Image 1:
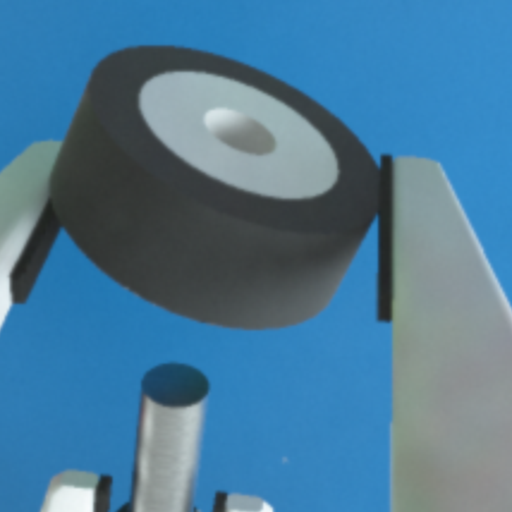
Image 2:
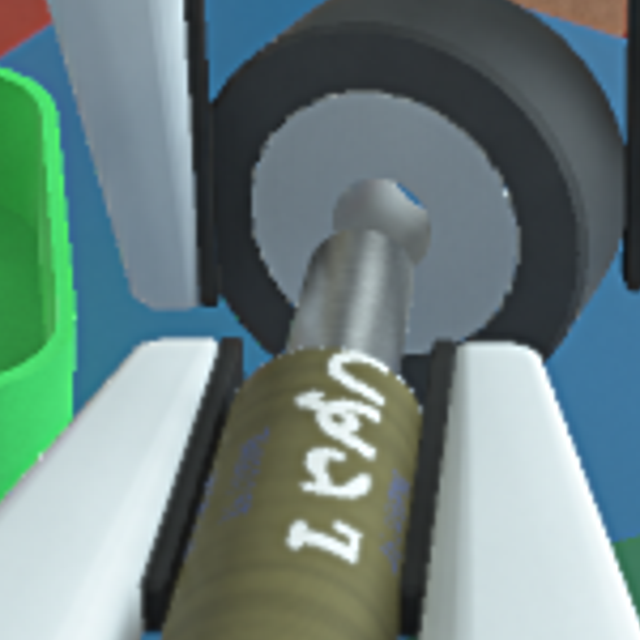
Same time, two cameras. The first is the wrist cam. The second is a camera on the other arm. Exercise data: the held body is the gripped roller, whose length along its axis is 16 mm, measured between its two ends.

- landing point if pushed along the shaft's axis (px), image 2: (359, 333)
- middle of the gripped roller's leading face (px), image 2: (381, 227)

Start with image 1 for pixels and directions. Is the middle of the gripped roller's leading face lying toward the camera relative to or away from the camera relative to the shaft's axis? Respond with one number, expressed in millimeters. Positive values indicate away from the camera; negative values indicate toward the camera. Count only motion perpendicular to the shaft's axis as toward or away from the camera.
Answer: 5.7

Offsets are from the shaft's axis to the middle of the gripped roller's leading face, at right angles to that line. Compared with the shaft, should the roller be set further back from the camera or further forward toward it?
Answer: Further forward
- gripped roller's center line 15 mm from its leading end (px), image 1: (236, 139)
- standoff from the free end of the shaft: 23.0 mm
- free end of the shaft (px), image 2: (360, 277)
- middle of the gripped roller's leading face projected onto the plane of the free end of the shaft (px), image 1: (180, 359)

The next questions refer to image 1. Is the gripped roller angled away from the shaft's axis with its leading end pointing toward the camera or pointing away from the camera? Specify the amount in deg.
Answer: away, 1°

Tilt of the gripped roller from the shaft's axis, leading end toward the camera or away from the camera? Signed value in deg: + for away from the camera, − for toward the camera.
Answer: 1
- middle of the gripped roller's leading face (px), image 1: (196, 226)
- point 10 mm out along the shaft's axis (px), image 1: (182, 327)

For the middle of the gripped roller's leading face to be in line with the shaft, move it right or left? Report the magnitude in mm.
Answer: left, 0.3 mm
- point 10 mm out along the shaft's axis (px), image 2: (370, 230)
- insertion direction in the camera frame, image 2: [-0.01, 0.36, -0.93]
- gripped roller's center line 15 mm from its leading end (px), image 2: (432, 172)
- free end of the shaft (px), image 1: (175, 384)
